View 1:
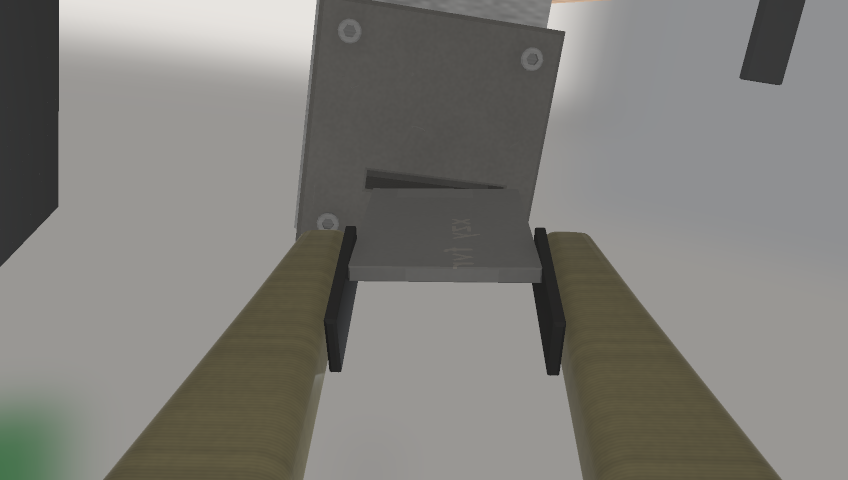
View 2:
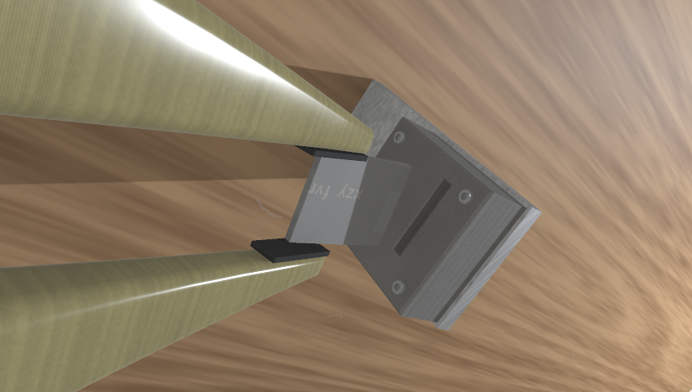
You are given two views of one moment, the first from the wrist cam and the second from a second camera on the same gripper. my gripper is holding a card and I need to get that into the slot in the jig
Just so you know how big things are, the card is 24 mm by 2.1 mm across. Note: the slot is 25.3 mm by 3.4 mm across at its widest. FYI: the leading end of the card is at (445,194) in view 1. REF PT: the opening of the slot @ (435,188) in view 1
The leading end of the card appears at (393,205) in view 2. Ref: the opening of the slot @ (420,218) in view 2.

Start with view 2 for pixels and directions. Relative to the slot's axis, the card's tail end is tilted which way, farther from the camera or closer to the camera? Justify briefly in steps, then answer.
If it were straight, the card would be seen about 44° from end-on
It's seen about 41° from end-on
Its tail end leans 44 - 41 = 3° closer to the camera, so its leading end points farther from the camera
Answer: Closer
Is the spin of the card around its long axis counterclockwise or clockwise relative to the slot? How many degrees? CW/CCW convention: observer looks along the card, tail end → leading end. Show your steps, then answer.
Across its leading end, its midline runs from (376,244) to (410,165)
Matched to the slot, that would run from (372,240) to (414,168)
So it's rolled about 9° counterclockwise
Answer: Counterclockwise, 9 degrees
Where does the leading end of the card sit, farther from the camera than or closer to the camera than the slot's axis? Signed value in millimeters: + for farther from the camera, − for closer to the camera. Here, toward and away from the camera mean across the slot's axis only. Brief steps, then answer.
View 2: leading end at (393,205), slot at (420,218)
View 1: leading end at (445,194), slot at (435,188)
Let g be the gap along the axis, d the offset away from view 2's camera, and s the offset downward in view 2
s ≈ -0.6 mm
In view 2 it looks 8.1 mm out along the axis: 0.66 g + 0.75 d = 8.1
In view 1 it looks 1.7 mm out along the axis: 0.24 g - 0.92 d - 0.31 s = 1.7
Solving: g = 10.9 mm, d = 1.2 mm
Answer: +1.2
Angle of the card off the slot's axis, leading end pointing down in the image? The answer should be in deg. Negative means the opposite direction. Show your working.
Leading end at (393,205)
30 mm back along its center line: (309,195)
If it were straight, that would be at (310,174)
The difference has a component of 19.8 px down in the image
At about 4.23 px/mm, that's 19.8 / 4.23 = 4.7 mm
Its tail end leans asin(4.7 / 30) = 9° that way, so its leading end points up in the image
Answer: -9
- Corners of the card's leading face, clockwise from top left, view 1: (373,187), (518,188), (517,200), (373,199)
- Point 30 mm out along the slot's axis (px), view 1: (461,232)
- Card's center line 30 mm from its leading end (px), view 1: (444,268)
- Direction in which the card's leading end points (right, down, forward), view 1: [0.03, -0.38, 0.92]
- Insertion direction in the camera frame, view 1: [-0.11, -0.29, 0.95]
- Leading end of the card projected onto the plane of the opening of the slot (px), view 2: (418,215)
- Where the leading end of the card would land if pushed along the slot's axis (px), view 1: (437,181)
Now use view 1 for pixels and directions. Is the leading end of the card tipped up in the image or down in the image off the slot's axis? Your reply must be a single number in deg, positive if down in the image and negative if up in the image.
-6
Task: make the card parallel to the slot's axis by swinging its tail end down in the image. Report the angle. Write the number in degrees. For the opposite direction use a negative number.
-6
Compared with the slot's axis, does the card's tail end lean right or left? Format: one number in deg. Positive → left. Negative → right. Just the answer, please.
+8
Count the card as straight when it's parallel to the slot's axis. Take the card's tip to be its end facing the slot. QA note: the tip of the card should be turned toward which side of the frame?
Left
